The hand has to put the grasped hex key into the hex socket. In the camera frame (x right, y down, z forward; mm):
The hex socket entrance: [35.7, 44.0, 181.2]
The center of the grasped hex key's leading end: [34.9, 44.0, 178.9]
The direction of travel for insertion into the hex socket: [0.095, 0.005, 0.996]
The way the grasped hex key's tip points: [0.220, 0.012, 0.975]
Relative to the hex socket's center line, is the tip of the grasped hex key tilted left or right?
right

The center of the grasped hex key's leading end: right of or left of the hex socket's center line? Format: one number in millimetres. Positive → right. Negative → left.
-1

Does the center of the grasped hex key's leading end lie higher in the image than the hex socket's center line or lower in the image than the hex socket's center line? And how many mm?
0 mm
